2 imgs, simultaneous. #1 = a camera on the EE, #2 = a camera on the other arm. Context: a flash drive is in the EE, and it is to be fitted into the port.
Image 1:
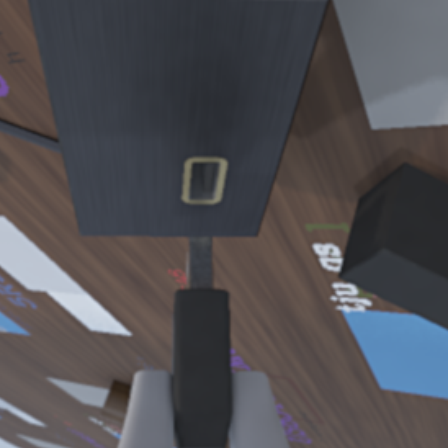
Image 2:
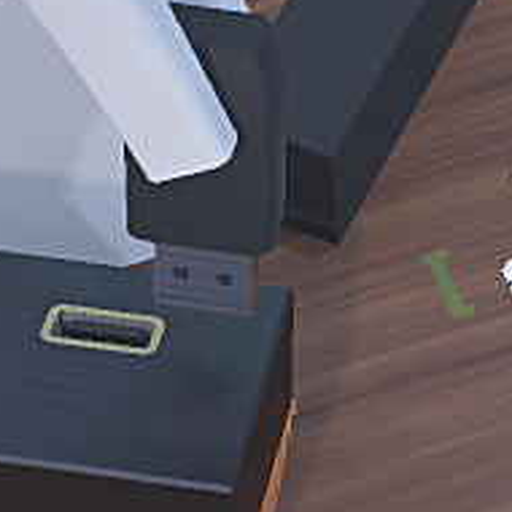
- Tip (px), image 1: (198, 249)
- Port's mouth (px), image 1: (203, 181)
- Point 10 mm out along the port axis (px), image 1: (205, 229)
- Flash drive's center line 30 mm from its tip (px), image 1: (200, 397)
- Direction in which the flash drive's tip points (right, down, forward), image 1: [0.01, -0.93, 0.38]
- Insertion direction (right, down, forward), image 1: [-0.01, -0.92, 0.39]
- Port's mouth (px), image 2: (103, 329)
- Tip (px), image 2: (206, 300)
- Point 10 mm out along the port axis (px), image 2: (99, 267)
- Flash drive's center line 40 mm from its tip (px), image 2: (205, 29)
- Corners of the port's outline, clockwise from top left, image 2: (58, 309), (157, 323), (147, 349), (48, 336)
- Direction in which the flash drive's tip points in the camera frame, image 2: [-0.06, 0.73, 0.69]
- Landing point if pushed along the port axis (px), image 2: (207, 344)
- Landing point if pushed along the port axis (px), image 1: (198, 218)
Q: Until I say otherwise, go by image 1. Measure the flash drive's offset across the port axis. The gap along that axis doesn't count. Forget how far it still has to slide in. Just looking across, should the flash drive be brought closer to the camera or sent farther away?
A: closer
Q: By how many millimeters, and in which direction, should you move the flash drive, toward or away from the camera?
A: 13.4 mm toward the camera
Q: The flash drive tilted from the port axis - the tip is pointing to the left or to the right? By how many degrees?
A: Right, 0.8 deg
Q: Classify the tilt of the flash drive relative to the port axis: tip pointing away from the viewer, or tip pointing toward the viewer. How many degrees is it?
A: Toward, 0.5 deg
